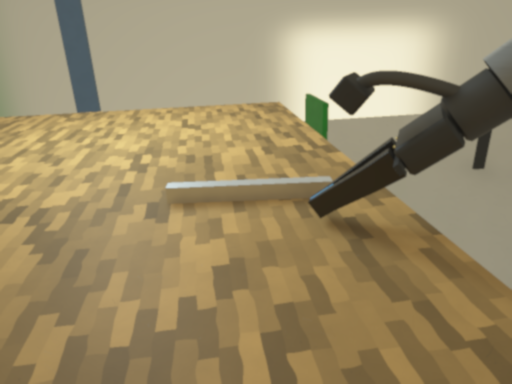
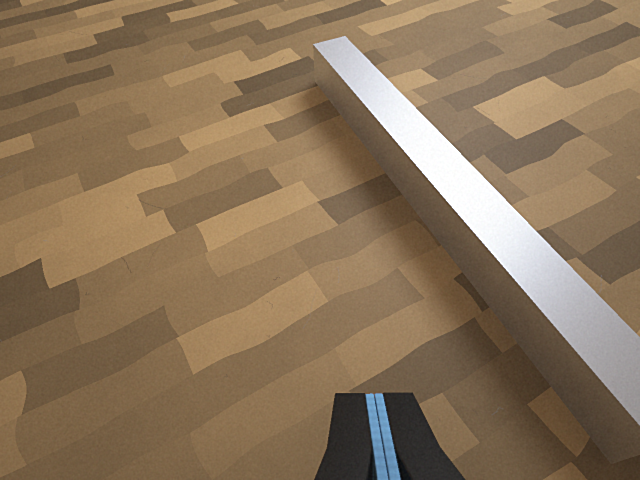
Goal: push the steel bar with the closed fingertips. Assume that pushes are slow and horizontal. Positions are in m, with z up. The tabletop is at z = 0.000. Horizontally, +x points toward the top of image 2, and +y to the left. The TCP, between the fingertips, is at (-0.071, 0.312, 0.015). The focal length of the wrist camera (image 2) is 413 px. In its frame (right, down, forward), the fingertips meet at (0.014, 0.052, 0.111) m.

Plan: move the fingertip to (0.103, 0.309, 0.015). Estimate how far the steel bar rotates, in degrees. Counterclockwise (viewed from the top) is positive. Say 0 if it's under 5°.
-9

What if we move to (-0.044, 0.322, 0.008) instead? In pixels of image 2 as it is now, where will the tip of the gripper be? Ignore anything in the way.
(335, 346)

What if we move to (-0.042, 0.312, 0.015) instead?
(366, 332)
